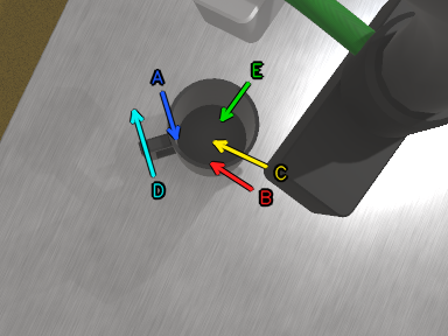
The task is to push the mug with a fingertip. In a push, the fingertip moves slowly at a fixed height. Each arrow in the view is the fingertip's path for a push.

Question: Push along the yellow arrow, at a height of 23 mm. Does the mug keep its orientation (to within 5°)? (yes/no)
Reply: yes
